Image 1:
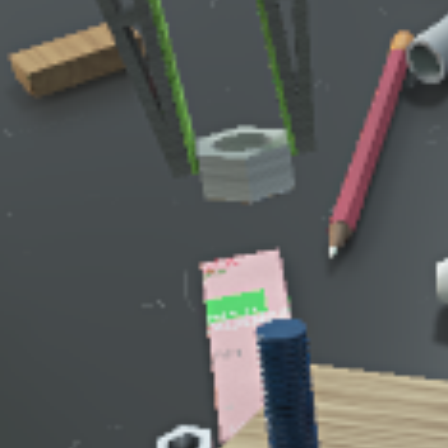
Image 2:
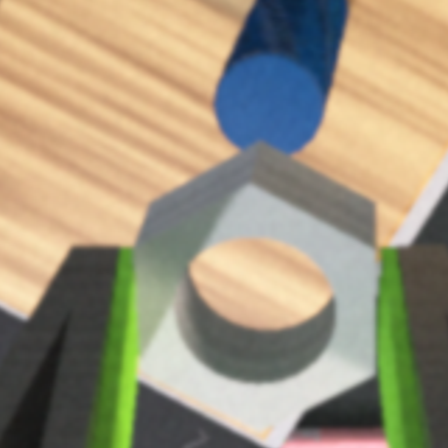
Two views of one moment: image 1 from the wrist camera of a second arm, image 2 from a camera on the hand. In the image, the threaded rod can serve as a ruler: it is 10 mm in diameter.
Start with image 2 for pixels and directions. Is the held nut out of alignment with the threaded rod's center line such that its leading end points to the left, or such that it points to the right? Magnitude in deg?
Left, 2°
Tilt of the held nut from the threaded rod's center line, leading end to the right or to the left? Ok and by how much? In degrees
Left, 2°
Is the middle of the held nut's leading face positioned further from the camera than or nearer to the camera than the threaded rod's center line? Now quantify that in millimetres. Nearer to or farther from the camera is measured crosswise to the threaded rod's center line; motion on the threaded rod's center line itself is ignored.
Further, 1.6 mm
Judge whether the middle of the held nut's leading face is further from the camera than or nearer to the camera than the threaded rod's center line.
Further
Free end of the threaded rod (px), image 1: (280, 328)
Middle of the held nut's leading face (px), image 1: (248, 186)
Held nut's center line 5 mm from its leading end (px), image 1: (245, 160)
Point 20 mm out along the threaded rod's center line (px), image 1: (269, 230)
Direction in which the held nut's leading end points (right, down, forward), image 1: [0.06, 0.89, 0.45]
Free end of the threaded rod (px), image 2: (268, 107)
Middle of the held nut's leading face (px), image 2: (264, 260)
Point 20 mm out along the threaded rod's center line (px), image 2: (240, 188)
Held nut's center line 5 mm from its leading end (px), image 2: (259, 290)
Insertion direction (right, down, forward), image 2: [0.11, -0.41, 0.91]
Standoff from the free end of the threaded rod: 27.8 mm
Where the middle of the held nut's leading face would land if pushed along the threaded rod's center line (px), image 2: (299, 135)
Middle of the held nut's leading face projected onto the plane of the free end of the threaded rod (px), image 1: (265, 324)
